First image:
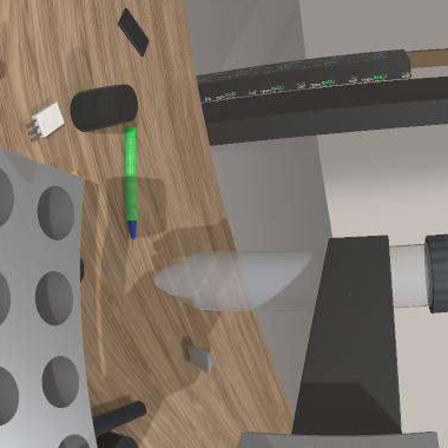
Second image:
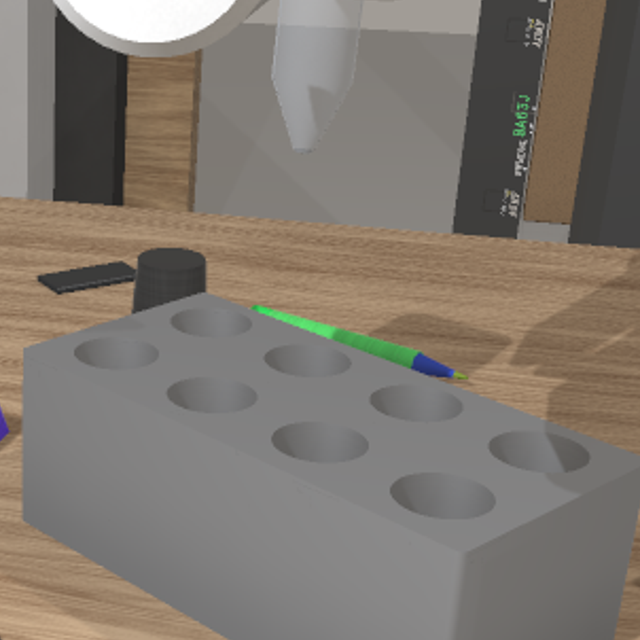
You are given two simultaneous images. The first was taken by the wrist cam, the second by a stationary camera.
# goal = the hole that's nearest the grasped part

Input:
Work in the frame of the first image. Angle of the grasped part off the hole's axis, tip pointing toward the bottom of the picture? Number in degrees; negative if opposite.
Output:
-0.2
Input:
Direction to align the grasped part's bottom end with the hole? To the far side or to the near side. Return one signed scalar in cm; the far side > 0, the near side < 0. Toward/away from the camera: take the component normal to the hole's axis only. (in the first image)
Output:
-0.41
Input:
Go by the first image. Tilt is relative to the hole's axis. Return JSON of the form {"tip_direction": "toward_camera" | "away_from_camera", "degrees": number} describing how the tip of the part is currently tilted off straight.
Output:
{"tip_direction": "toward_camera", "degrees": 2.8}
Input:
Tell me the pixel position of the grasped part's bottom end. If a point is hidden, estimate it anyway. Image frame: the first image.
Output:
(157, 279)
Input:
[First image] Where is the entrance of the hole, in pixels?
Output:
(54, 298)
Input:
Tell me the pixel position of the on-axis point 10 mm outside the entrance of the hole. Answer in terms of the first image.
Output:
(67, 300)
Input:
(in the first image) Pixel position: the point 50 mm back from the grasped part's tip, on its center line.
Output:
(264, 281)
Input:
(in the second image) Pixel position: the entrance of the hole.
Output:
(307, 360)
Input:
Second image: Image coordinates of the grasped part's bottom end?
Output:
(303, 150)
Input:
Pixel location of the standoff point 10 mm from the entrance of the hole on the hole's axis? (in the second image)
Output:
(310, 331)
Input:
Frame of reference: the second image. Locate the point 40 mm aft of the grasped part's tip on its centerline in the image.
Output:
(319, 18)
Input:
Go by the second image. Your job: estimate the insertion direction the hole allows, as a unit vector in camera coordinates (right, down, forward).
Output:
[0.01, 0.89, 0.45]
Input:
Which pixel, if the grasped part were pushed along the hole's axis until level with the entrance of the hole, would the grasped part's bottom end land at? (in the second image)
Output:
(287, 344)
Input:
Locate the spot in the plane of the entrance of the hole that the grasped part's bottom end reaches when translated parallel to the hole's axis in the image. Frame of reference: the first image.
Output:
(61, 273)
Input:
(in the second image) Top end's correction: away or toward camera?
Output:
toward
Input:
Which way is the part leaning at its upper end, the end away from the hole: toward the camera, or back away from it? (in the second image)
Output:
Back away from it
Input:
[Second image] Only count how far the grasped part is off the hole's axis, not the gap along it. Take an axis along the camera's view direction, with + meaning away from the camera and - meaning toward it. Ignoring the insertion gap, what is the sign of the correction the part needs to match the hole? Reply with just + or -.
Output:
-
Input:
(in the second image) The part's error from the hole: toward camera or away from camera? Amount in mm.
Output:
Away from camera, 12.2 mm.
